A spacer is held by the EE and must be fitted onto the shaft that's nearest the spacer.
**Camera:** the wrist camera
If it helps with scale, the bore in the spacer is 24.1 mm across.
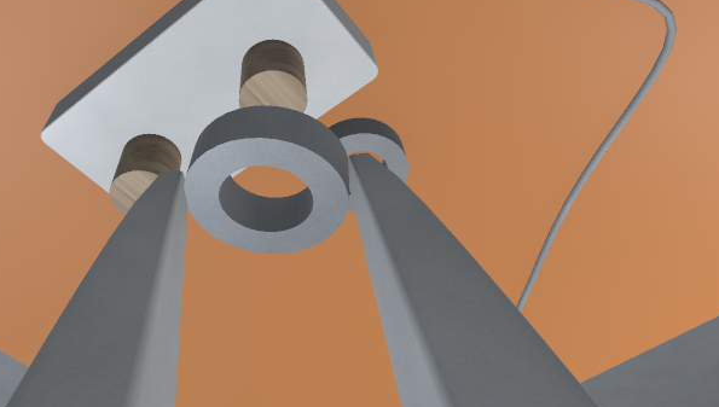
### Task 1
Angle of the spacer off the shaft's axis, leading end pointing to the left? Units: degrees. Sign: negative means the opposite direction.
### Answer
-6

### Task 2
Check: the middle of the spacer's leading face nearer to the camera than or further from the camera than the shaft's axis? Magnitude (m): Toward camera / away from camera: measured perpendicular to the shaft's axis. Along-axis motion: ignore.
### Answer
Nearer, 0.008 m

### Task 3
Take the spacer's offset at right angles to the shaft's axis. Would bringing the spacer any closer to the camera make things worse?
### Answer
Yes

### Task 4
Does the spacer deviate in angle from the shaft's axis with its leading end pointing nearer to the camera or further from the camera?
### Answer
Nearer
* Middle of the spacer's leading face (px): (271, 166)
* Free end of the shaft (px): (273, 100)
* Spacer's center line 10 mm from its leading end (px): (267, 192)
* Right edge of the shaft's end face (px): (307, 100)
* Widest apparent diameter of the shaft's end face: 68 px
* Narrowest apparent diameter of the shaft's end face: 59 px
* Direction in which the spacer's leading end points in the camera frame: [0.05, -0.63, 0.77]

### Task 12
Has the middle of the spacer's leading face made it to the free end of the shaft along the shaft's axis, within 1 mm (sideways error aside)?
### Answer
No
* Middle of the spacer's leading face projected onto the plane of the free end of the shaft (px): (271, 80)
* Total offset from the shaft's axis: 0.008 m
